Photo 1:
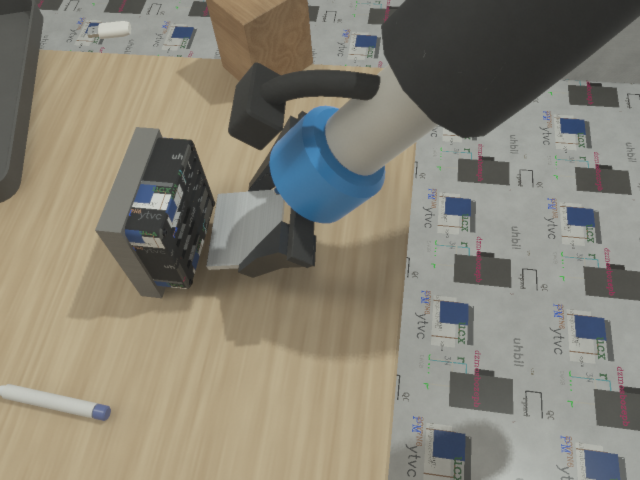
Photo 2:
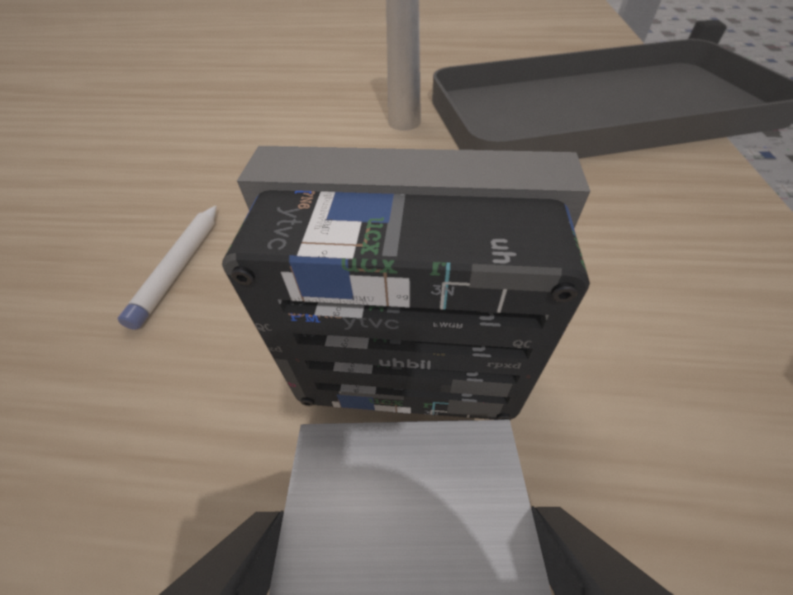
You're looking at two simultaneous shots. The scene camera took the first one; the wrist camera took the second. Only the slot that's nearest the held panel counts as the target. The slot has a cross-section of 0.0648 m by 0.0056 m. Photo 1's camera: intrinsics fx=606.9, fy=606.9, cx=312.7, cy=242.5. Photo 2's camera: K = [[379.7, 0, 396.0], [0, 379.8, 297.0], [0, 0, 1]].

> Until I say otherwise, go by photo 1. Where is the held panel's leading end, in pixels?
(213,230)
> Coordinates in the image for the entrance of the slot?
(198,229)
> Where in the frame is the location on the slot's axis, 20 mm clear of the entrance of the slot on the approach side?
(224,232)
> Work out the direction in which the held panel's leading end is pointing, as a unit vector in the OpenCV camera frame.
[-0.98, 0.06, 0.18]
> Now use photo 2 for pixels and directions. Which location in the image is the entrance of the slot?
(410,393)
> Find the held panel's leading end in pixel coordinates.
(404,425)
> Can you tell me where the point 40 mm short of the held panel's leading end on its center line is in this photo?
(408,585)
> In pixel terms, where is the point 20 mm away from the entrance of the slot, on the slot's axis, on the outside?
(405,455)
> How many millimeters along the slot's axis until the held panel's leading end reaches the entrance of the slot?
11.9 mm
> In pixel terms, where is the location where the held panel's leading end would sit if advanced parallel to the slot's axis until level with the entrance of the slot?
(407,390)
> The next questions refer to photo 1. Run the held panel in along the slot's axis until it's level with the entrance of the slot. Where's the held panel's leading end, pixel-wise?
(197,229)
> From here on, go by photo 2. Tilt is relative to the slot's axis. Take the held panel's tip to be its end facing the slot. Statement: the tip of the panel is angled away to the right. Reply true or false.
false
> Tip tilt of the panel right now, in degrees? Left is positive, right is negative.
+6°
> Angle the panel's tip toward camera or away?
toward
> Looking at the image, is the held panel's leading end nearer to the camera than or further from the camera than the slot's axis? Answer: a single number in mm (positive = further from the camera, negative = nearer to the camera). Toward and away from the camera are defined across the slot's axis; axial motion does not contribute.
-2.2
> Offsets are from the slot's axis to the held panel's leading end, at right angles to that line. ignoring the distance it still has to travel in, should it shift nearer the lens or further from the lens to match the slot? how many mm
further from the lens, 2.2 mm
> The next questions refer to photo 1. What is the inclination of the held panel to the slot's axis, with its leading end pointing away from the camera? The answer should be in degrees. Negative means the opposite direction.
3
